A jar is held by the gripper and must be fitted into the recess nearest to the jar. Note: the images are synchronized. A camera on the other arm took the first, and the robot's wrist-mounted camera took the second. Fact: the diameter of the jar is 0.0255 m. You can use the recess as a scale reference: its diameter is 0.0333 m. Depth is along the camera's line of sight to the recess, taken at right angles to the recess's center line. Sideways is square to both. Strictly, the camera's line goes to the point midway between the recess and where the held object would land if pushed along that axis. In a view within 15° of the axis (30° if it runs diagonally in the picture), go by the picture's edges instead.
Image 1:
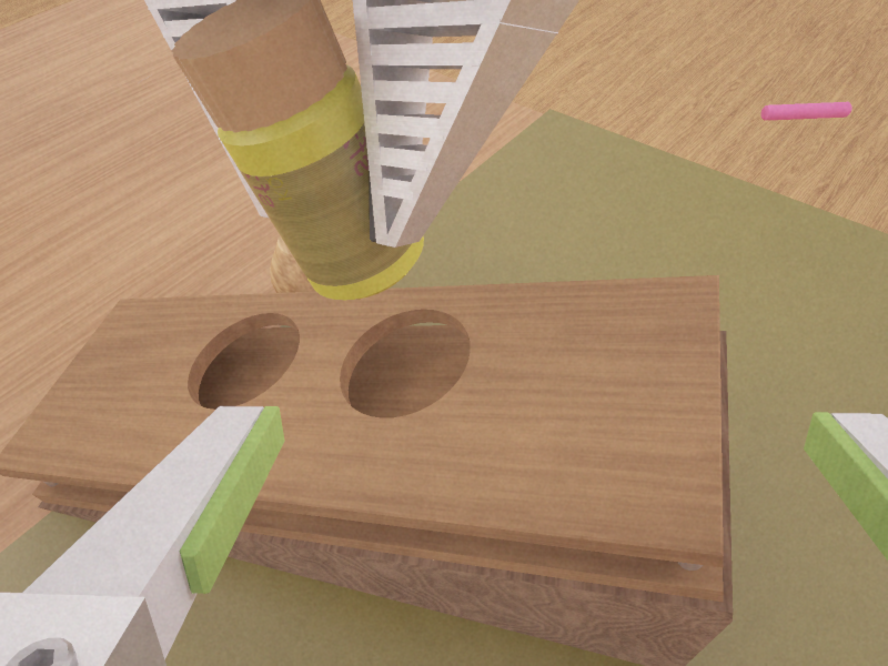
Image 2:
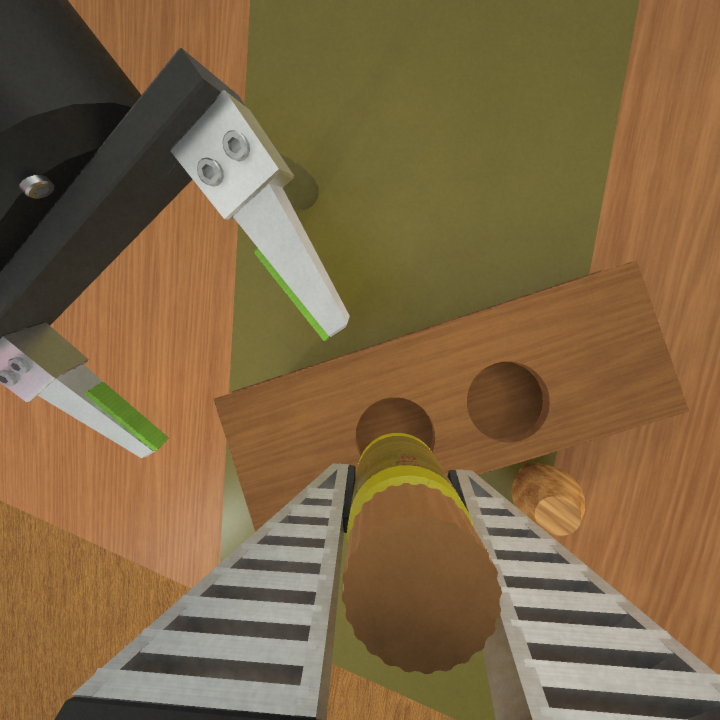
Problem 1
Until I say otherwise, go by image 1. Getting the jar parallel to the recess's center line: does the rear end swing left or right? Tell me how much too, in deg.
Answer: 0°
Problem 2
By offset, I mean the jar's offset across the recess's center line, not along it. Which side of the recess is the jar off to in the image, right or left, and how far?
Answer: Right, 4 mm
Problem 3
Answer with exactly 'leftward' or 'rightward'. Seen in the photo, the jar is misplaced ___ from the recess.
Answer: rightward
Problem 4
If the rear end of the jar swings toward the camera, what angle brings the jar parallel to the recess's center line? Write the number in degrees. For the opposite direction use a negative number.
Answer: 0
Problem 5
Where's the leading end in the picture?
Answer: [369, 262]
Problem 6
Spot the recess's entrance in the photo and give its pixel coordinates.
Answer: [403, 360]
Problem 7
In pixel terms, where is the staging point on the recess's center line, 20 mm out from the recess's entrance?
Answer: [371, 302]
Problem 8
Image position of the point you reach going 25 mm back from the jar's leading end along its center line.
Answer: [317, 162]
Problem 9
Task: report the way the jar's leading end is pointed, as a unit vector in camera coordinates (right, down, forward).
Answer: [0.30, 0.66, 0.69]
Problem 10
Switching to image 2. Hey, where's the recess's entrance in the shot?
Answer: [395, 437]
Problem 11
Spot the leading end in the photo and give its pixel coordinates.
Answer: [397, 470]
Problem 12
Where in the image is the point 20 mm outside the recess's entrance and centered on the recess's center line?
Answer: [398, 451]
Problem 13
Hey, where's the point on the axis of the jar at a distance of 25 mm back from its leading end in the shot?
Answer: [404, 509]
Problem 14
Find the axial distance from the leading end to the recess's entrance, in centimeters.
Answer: 2.9
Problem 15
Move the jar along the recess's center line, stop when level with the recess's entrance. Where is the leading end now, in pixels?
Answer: [392, 445]
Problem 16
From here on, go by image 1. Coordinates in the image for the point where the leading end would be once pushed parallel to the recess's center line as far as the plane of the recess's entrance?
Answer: [415, 350]
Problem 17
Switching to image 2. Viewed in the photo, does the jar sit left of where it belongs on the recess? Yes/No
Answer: Yes
